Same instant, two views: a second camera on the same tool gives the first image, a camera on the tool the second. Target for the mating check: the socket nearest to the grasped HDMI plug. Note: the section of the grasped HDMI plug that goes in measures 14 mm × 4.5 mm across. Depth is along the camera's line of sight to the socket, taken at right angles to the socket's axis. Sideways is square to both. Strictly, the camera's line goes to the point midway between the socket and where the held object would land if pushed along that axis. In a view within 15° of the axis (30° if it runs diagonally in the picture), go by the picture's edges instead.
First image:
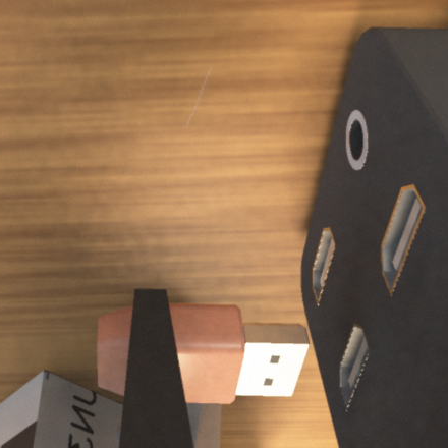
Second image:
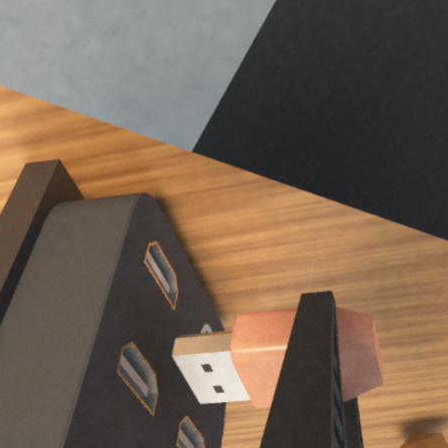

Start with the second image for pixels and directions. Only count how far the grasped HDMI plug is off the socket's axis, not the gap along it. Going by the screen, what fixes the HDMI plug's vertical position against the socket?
Bring it lower

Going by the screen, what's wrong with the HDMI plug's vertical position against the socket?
It's high

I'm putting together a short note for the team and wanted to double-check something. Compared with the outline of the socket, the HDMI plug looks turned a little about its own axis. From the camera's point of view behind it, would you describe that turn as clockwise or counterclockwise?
Clockwise

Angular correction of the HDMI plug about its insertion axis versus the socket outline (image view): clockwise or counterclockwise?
counterclockwise
